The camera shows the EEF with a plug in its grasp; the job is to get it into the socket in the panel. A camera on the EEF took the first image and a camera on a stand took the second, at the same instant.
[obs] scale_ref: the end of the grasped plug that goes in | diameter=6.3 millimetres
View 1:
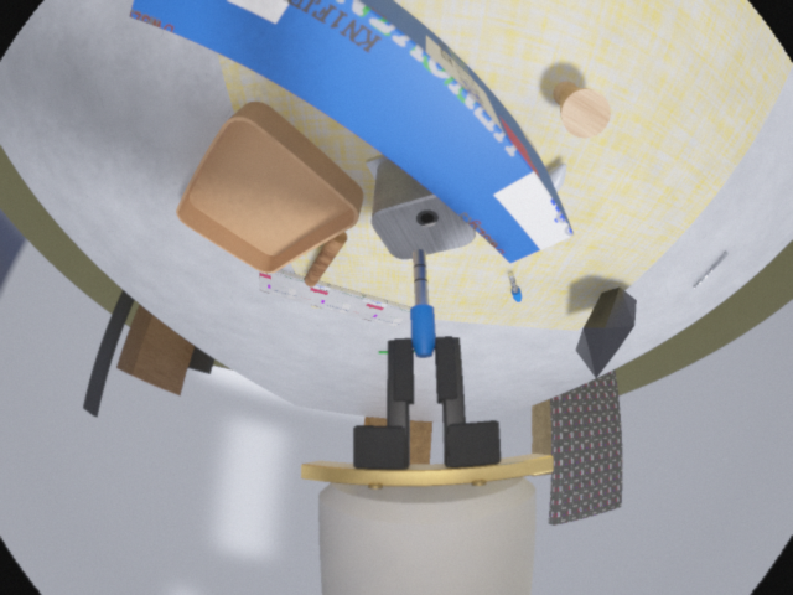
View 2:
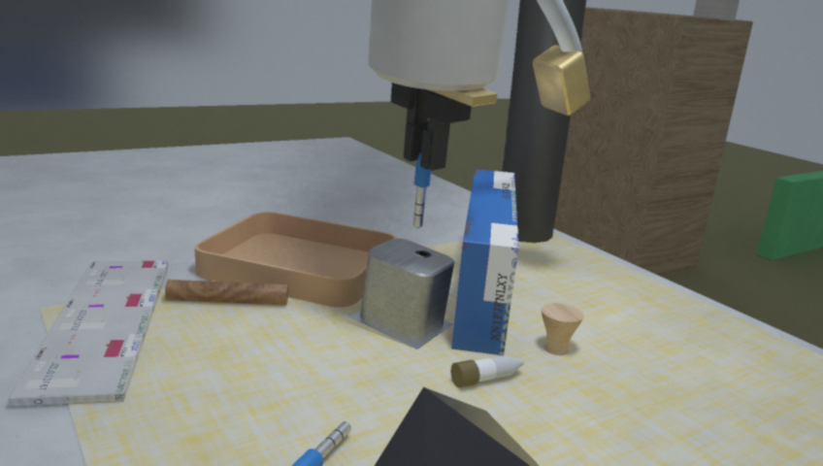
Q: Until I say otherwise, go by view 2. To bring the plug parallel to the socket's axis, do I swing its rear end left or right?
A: right

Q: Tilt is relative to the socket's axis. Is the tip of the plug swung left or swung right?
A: It's swung right.

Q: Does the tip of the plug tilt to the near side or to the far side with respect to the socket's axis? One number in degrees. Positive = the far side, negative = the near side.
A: 4

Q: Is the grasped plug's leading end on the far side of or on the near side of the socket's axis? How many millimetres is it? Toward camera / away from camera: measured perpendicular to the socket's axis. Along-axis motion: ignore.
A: far side, 0.7 mm
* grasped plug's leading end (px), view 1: (419,251)
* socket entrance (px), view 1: (427,218)
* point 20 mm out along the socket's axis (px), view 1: (429,247)
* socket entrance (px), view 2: (423,253)
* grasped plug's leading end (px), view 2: (417,226)
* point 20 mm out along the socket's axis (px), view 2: (427,226)
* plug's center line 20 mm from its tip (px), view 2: (420,198)
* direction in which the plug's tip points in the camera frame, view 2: [-0.09, 0.90, 0.43]
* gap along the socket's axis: 18.6 mm
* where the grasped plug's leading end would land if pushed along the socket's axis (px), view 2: (413,251)
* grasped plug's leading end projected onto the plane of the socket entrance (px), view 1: (417,224)

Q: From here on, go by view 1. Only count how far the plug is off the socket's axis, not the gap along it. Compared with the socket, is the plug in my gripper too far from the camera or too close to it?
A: It's too far from the camera.

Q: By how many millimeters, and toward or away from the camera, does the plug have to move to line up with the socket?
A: 4.1 mm toward the camera.

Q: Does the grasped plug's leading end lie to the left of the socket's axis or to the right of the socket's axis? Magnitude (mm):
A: left, 5.1 mm

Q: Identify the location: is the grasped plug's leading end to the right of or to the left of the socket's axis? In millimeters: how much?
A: left, 5.1 mm
